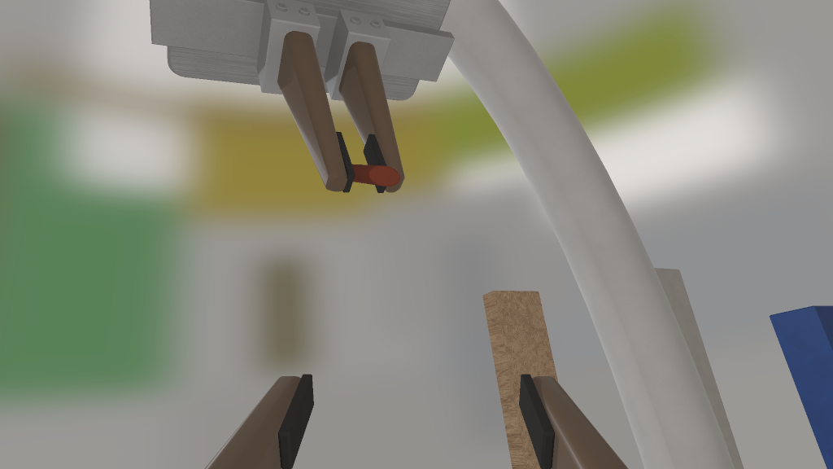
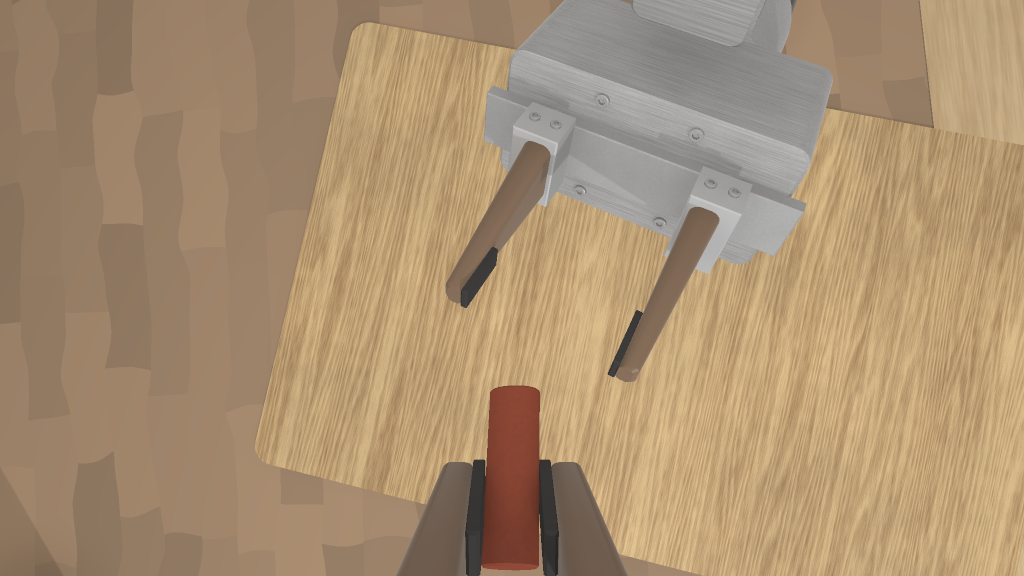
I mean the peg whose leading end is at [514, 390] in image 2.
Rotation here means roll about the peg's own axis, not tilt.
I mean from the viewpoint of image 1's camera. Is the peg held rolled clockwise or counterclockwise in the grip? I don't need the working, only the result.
clockwise
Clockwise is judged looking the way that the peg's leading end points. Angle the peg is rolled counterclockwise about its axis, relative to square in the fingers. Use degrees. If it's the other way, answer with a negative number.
9
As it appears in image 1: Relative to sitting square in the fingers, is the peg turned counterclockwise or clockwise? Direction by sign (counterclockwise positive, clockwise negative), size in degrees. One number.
-9
